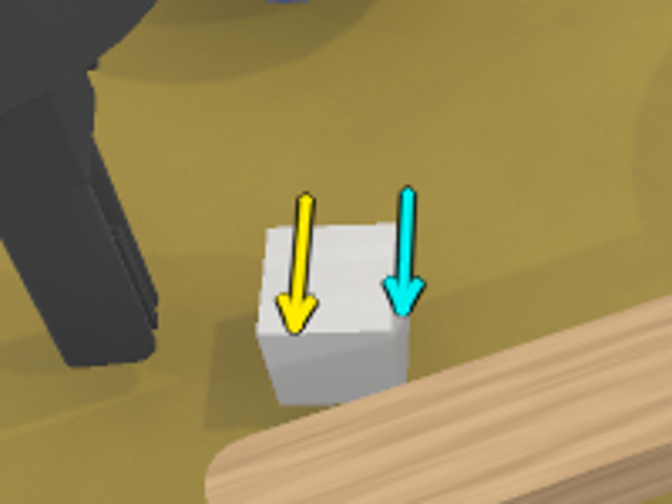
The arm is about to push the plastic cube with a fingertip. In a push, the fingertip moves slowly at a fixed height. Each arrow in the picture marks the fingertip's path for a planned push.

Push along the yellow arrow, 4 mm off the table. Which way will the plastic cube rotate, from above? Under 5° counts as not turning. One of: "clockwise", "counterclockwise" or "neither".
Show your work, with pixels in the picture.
The push goes from (306, 199) to (294, 326).
In the picture, it goes mostly down.
The center of mass is at (337, 315). Projected to the push's height, it's at (343, 337).
The push's line passes left of the center of mass.
Pushing down, left of the center of mass, turns it counterclockwise.
Answer: counterclockwise
